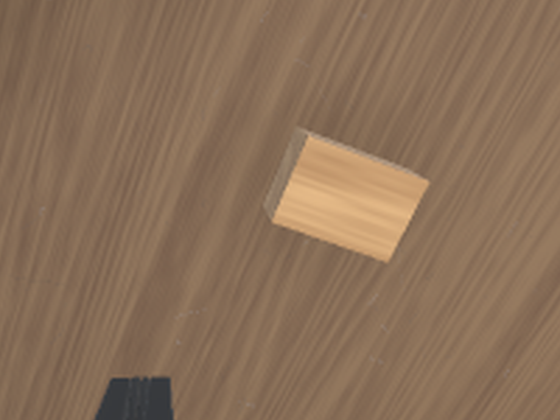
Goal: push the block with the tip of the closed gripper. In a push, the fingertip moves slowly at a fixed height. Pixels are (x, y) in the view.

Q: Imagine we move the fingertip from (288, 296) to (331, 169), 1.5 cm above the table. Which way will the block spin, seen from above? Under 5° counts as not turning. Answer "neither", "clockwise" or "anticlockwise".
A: clockwise
